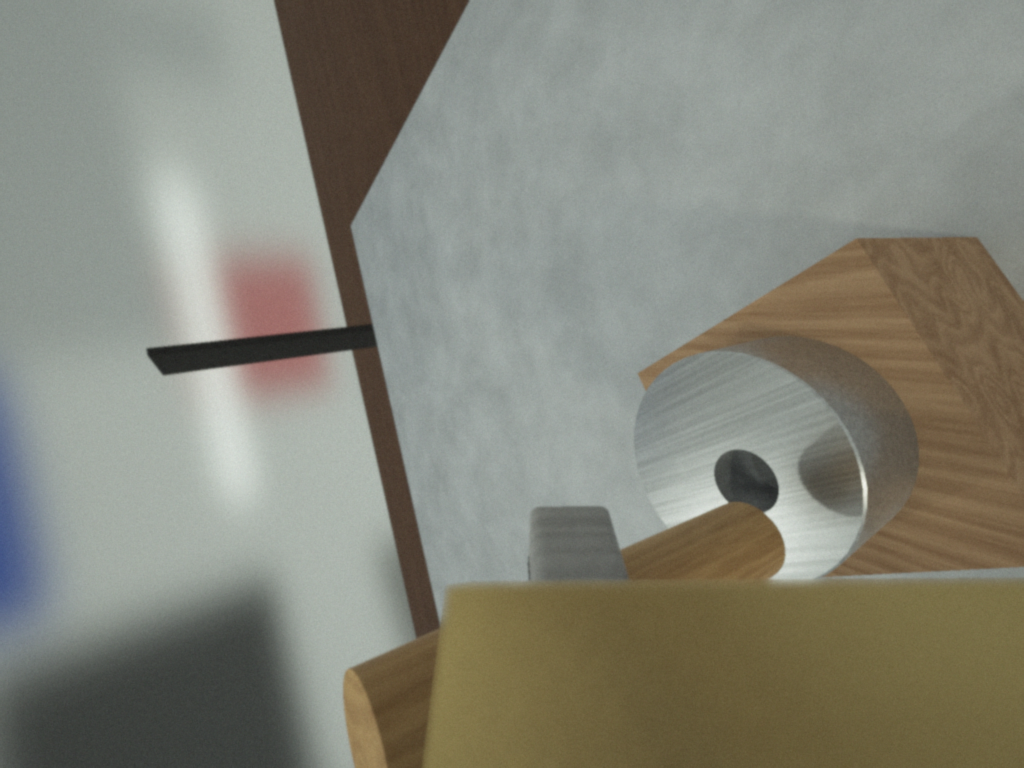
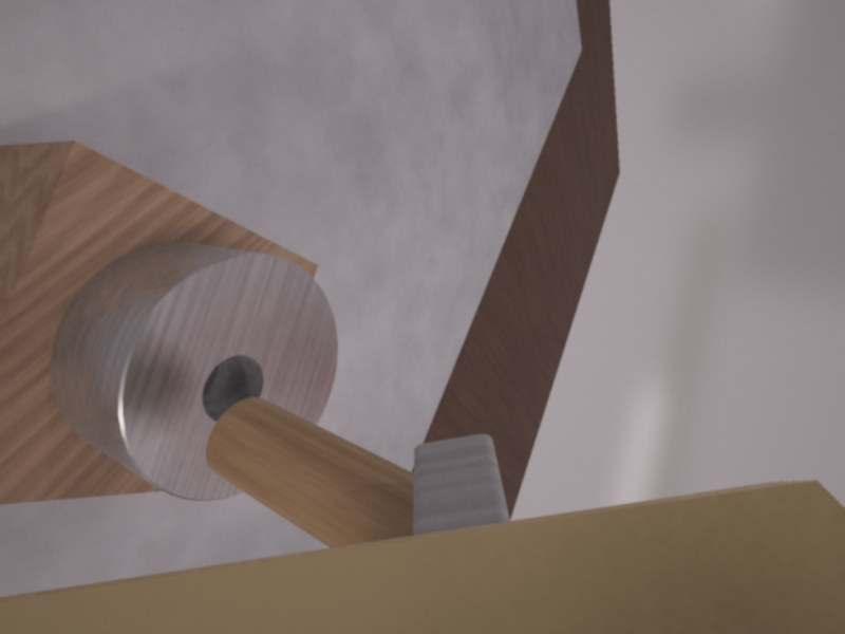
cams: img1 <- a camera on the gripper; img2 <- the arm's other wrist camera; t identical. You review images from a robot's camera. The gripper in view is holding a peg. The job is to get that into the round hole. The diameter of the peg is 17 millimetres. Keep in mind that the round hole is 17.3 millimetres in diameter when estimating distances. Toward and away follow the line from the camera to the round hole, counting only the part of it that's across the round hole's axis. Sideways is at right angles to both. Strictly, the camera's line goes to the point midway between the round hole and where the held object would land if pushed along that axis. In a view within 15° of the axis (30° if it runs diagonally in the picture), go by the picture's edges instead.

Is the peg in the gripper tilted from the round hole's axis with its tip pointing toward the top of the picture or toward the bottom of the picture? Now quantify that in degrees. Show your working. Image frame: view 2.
Tip at (242, 436)
30 mm back along its center line: (355, 499)
If it were straight, that would be at (352, 488)
The difference has a component of 10.5 px toward the bottom of the picture
At about 6.14 px/mm, that's 10.5 / 6.14 = 1.7 mm
Its back end leans asin(1.7 / 30) = 3° that way, so its tip points toward the top of the picture
Answer: 3 deg up
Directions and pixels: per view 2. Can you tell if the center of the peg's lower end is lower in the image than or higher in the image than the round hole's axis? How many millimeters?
8.6 mm lower
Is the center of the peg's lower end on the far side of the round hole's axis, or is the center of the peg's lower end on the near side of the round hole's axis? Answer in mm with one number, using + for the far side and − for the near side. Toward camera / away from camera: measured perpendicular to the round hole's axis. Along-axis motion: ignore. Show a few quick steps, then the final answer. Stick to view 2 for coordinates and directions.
View 2: tip at (242, 436), round hole at (234, 389)
View 1: tip at (744, 540), round hole at (744, 481)
Let g be the gap along the axis, d the offset away from view 2's camera, and s the offset downward in view 2
s ≈ 8.6 mm
In view 2 it looks 5.6 mm out along the axis: 0.65 g + 0.76 d - 0.04 s = 5.6
In view 1 it looks 7.2 mm out along the axis: 0.59 g - 0.34 d - 0.73 s = 7.2
Solving: g = 18.3 mm, d = -7.8 mm
Answer: -7.8
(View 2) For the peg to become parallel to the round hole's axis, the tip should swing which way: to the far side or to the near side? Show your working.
Tip at (242, 436)
30 mm back along its center line: (355, 499)
If it were straight, that would be at (352, 488)
The difference has a component of 7.7 px to the far side
At about 3.04 px/mm, that's 7.7 / 3.04 = 2.5 mm
Its back end leans asin(2.5 / 30) = 5° that way, so its tip points to the near side
Answer: far side
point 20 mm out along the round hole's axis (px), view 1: (698, 506)
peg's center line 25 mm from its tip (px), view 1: (677, 577)
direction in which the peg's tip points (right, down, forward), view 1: [0.81, -0.09, 0.58]
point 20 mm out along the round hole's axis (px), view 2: (290, 411)
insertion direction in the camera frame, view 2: [-0.84, -0.17, 0.51]
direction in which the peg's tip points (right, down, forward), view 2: [-0.85, -0.26, 0.46]
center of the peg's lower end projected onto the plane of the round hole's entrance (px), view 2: (191, 411)
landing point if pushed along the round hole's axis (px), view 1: (785, 513)
